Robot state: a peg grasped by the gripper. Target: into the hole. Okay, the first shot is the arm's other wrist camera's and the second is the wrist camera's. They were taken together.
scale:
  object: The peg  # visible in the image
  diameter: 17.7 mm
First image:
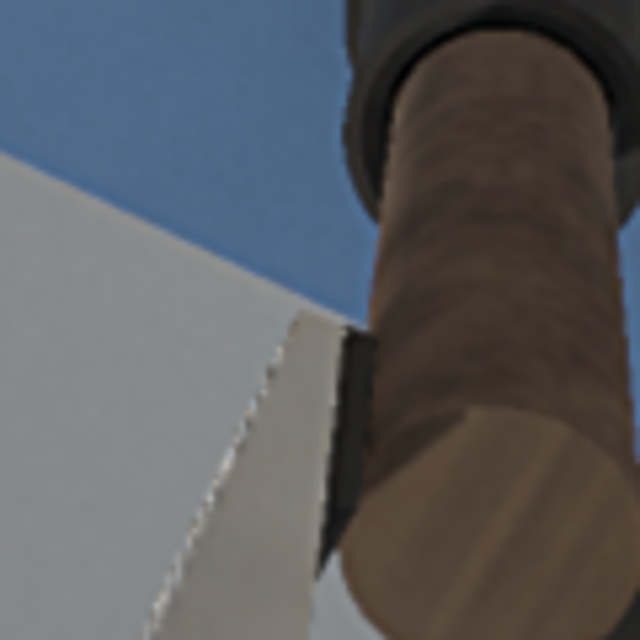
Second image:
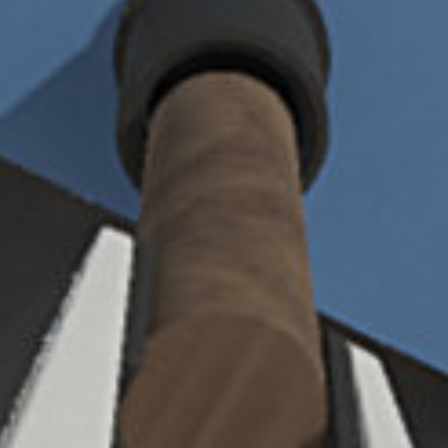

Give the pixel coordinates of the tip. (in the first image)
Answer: (501,132)
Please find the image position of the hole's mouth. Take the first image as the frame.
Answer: (500,138)
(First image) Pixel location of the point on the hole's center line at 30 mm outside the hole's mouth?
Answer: (495,300)
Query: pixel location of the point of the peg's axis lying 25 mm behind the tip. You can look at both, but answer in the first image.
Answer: (498,263)
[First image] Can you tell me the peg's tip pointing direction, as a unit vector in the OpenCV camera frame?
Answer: [0.02, -0.32, 0.95]
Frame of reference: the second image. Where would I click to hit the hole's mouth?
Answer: (222,131)
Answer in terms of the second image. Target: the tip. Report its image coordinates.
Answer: (221,142)
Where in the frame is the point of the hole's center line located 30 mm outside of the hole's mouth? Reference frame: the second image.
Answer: (223,234)
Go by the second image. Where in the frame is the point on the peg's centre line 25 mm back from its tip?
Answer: (221,227)
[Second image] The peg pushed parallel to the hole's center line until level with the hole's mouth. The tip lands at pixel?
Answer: (221,139)
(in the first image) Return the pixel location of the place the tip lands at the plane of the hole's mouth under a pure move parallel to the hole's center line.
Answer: (501,127)
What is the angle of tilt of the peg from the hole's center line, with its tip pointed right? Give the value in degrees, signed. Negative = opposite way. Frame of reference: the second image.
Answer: 0
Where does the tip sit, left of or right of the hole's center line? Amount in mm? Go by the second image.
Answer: 0.1 mm left
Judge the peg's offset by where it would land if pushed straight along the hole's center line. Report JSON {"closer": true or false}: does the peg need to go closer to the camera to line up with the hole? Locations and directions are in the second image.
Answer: {"closer": true}
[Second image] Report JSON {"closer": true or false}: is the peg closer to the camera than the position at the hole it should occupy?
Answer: {"closer": false}
